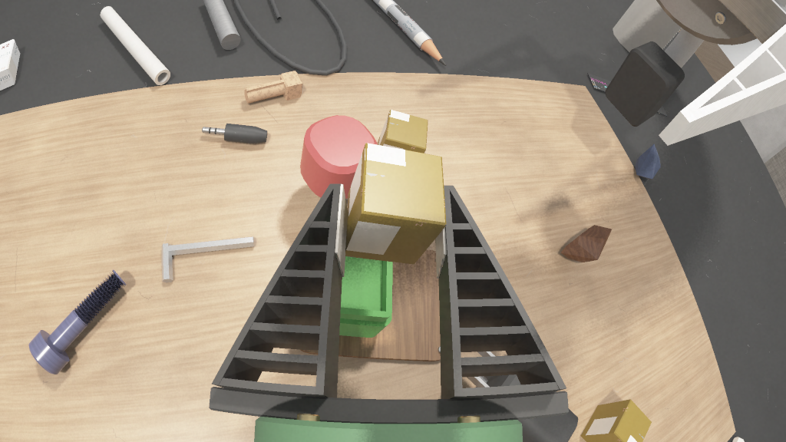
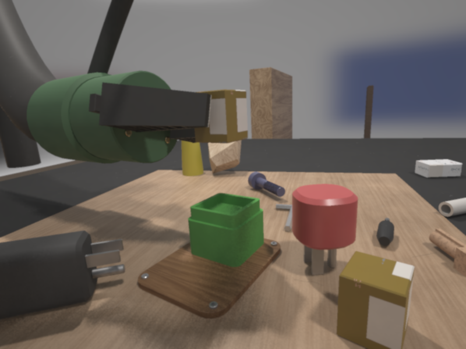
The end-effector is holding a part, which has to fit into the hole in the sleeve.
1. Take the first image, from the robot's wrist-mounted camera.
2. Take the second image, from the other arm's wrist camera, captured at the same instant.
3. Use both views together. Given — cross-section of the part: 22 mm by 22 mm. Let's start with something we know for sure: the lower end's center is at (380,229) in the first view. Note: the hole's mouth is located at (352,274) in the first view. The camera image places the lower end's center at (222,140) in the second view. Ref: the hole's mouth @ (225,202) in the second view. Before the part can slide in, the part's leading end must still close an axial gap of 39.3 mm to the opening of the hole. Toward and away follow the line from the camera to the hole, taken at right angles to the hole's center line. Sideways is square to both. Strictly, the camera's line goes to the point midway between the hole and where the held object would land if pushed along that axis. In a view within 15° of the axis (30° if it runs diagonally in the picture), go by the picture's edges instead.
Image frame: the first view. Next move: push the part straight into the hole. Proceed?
Yes. It's lined up and straight, so push it straight in.
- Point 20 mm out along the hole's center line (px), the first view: (362,255)
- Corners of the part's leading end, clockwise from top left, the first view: (349,196), (411,205), (411,263), (345,255)
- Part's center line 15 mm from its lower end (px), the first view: (392,205)
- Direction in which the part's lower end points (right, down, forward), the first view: [-0.26, 0.46, 0.85]
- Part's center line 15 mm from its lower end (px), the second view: (220,114)
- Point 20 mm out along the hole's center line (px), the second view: (223,171)
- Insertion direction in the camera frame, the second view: [0.05, 0.97, 0.24]
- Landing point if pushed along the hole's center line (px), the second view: (226,203)
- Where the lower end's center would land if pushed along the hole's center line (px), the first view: (356,272)
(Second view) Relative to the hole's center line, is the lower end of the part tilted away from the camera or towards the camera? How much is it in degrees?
0°
